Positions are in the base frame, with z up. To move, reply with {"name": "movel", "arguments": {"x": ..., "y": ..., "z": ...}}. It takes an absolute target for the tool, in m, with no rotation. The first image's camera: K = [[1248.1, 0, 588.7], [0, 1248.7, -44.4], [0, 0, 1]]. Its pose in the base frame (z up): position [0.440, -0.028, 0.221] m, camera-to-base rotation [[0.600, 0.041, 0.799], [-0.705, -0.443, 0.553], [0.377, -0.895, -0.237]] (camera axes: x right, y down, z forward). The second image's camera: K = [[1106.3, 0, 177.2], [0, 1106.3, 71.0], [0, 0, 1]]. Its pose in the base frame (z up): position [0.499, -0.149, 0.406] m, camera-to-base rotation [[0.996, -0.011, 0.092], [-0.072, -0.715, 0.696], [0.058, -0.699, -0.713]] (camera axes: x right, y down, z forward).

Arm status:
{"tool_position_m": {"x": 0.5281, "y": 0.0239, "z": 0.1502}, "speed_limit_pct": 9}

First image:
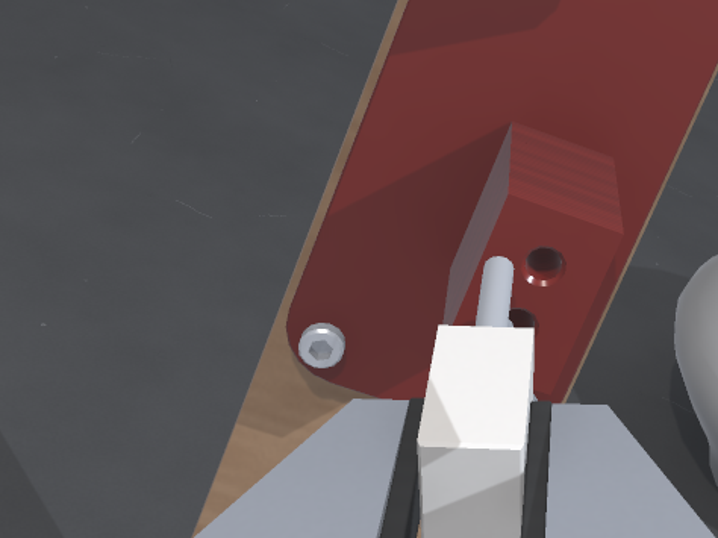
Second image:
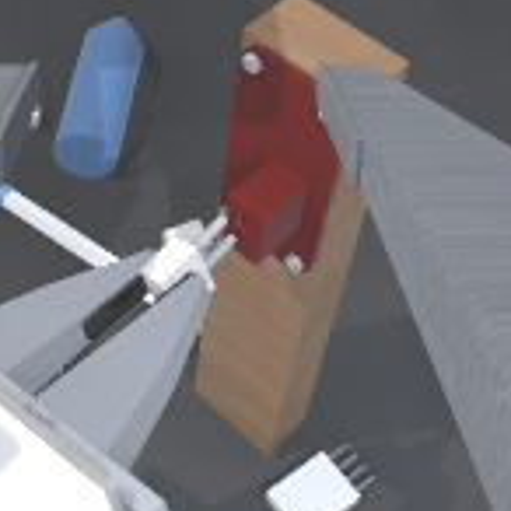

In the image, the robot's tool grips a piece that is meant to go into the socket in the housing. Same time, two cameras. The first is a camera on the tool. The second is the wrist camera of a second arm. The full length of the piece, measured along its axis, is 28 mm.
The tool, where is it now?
{"x": 0.5281, "y": 0.0239, "z": 0.1502}
